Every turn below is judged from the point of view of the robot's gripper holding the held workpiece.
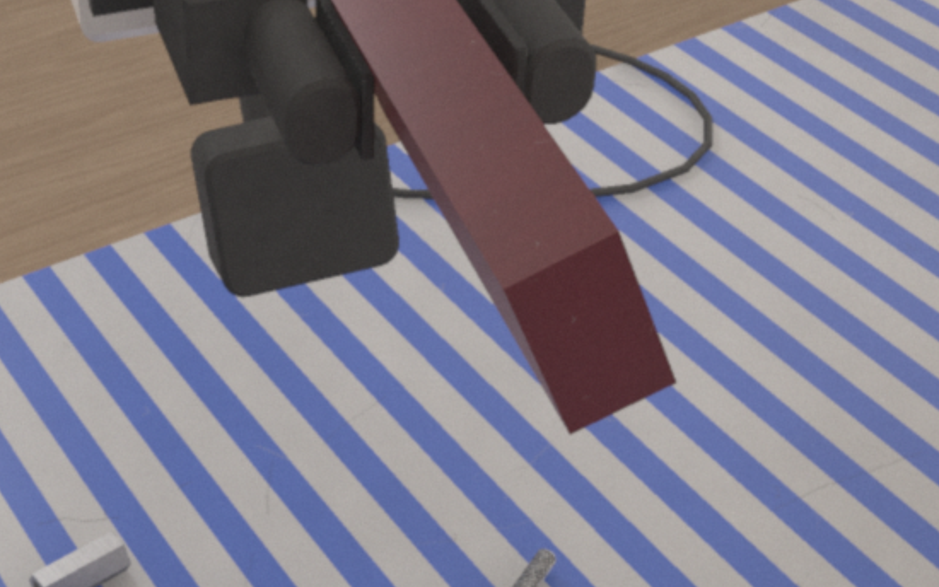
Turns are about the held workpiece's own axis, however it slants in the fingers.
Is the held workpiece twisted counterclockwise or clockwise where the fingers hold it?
Clockwise
